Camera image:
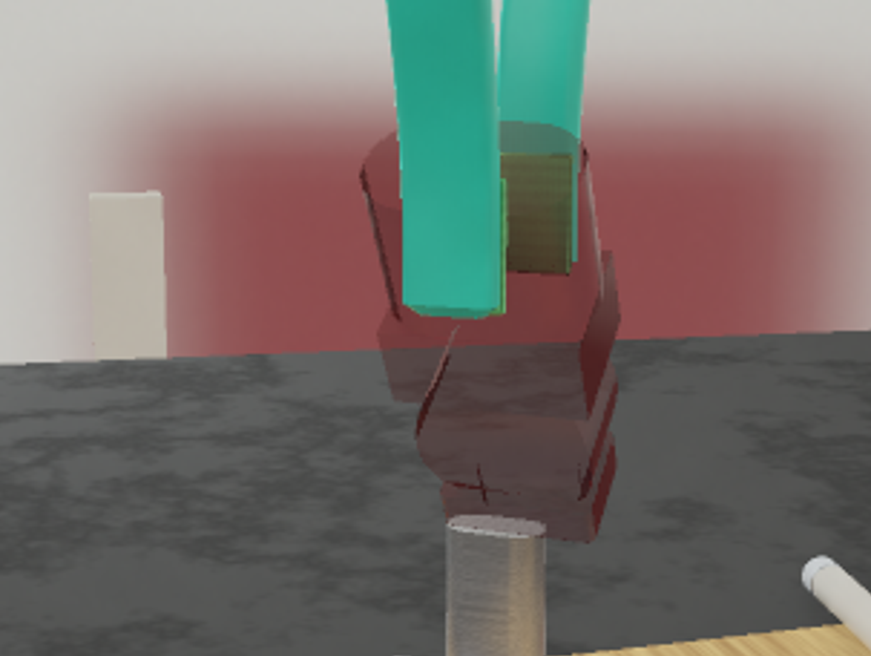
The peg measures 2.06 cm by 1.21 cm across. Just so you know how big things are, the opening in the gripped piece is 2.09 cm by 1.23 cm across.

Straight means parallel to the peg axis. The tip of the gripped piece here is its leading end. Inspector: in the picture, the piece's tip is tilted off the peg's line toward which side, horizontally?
Right
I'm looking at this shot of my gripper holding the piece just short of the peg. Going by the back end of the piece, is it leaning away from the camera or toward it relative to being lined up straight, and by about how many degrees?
Toward the camera, 31°
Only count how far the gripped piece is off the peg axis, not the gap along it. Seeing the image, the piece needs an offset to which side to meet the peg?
The left
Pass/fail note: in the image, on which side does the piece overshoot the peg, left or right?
Right
